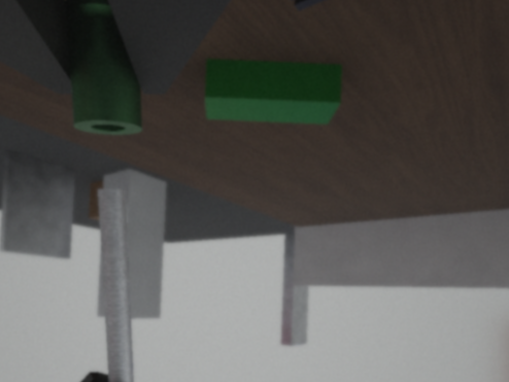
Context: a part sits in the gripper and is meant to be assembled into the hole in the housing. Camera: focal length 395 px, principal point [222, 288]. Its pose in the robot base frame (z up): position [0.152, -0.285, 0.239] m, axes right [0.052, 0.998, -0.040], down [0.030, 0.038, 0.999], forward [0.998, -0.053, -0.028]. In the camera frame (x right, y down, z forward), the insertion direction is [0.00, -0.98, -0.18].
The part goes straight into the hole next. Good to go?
Yes. It's lined up and straight, so push it straight in.
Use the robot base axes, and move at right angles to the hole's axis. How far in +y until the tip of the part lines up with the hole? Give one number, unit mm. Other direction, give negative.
0.0
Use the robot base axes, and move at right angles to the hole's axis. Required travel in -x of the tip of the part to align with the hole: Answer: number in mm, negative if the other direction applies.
0.0
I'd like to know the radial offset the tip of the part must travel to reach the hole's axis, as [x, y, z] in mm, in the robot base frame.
[0.0, 0.0, 0.0]
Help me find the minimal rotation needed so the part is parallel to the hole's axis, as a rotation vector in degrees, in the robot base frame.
[0, 0, 0]
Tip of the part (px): [111, 189]
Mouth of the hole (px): [108, 128]
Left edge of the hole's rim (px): [91, 127]
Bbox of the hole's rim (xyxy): [91, 124, 125, 131]
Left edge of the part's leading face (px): [97, 189]
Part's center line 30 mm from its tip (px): [119, 346]
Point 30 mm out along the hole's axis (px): [116, 293]
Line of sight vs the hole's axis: 79°
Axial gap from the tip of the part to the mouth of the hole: 10.7 mm
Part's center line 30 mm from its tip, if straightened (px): [119, 346]
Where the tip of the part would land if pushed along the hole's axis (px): [108, 128]
